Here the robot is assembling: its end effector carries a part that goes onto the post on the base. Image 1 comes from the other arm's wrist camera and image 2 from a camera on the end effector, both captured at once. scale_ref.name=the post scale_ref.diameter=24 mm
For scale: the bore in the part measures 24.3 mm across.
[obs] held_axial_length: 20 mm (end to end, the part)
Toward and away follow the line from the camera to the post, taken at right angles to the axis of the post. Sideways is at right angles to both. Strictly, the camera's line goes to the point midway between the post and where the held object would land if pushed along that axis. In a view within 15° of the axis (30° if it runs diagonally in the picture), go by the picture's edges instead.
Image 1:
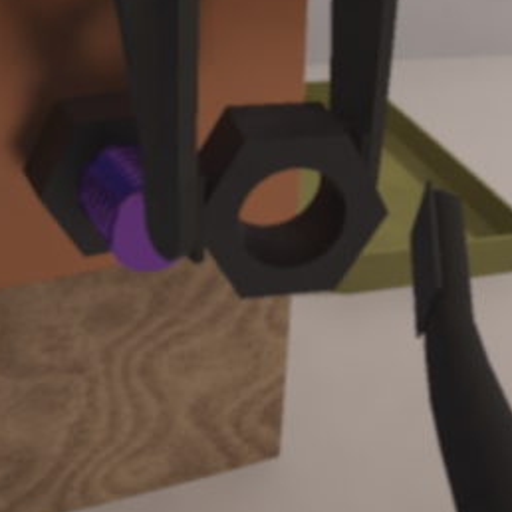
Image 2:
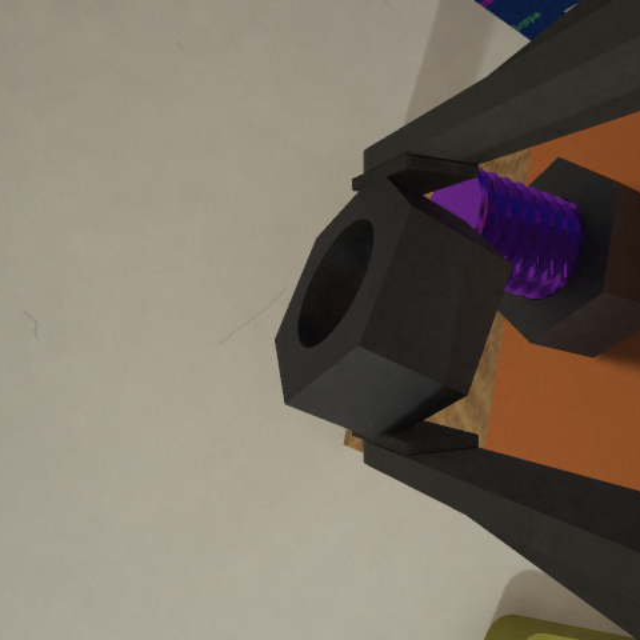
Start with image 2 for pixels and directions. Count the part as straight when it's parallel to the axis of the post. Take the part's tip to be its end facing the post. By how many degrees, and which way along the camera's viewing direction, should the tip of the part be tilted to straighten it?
3° away from the camera
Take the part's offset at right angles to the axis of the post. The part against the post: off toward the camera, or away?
toward the camera
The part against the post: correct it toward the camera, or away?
away
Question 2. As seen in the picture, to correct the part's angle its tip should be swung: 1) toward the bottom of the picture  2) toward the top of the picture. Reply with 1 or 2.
2
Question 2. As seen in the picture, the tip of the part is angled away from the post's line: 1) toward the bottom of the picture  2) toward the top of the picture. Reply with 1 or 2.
1
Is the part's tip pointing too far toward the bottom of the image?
Yes
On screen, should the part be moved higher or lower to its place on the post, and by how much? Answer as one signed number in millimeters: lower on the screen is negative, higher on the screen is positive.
+22.1 mm
